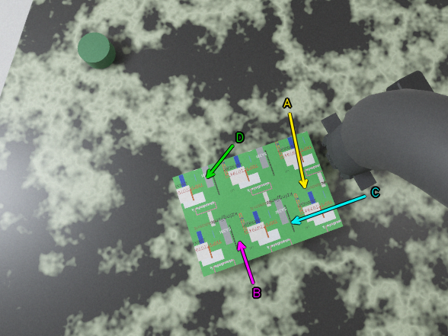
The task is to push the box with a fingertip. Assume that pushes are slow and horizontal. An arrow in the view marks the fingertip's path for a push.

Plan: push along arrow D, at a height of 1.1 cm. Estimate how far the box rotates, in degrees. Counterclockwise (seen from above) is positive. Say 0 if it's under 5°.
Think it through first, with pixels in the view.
The push goes from (232, 145) to (207, 177).
In the view, it goes mostly down.
The center of mass is at (256, 201).
The push's line passes left of the center of mass.
Pushing down, left of the center of mass, turns it counterclockwise.
Answer: 15
